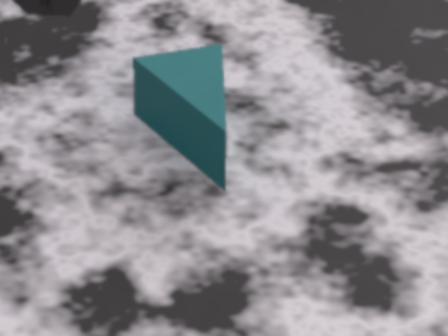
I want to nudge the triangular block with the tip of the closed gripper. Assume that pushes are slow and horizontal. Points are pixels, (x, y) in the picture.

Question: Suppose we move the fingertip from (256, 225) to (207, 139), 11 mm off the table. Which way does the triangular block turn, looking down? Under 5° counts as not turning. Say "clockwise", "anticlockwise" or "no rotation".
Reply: no rotation
